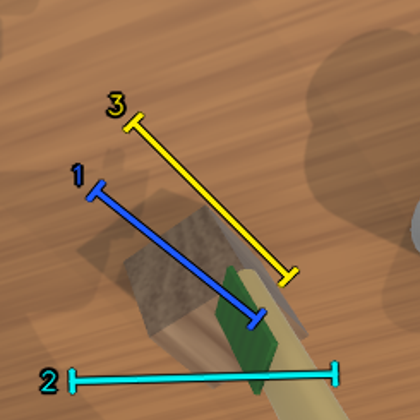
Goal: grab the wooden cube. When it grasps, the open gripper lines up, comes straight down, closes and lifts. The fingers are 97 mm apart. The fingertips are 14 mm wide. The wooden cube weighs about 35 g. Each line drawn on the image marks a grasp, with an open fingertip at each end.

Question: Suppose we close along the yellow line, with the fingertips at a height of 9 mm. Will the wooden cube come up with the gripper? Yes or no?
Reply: No
